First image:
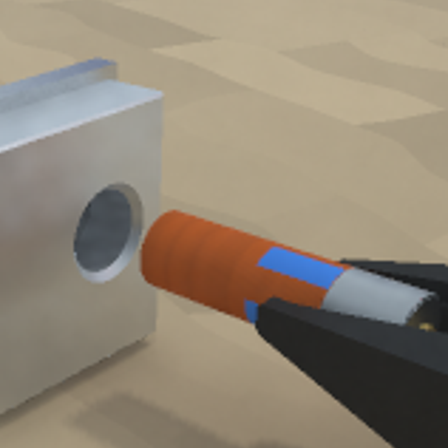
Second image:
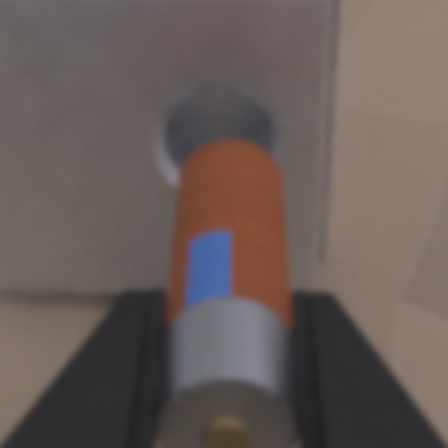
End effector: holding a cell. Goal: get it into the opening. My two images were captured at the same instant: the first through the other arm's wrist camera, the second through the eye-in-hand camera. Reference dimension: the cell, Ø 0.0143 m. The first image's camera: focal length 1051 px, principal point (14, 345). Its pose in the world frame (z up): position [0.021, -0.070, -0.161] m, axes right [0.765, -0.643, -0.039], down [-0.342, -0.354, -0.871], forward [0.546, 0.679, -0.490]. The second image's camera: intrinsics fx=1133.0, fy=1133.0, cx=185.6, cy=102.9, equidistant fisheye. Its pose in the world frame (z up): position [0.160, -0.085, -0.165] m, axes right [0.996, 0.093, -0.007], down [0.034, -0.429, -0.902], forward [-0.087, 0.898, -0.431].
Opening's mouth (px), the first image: (109, 233)
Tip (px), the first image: (164, 247)
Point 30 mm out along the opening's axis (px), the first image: (240, 280)
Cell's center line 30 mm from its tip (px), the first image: (305, 298)
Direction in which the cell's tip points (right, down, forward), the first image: [-0.68, -0.34, 0.65]
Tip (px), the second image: (230, 184)
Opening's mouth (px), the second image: (219, 144)
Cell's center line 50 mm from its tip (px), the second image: (226, 433)
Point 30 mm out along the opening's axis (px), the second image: (215, 258)
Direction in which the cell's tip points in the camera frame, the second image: [0.04, -0.43, 0.90]
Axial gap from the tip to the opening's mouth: 11.8 mm
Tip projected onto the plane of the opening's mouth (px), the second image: (231, 144)
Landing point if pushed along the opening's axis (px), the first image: (115, 230)
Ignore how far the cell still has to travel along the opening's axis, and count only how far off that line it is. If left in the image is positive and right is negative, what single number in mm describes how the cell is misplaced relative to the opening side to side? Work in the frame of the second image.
-1.7 mm
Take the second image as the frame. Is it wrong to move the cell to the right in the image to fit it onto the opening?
Yes
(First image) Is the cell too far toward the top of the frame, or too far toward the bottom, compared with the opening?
Too far toward the top
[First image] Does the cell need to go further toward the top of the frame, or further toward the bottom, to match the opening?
Further toward the bottom
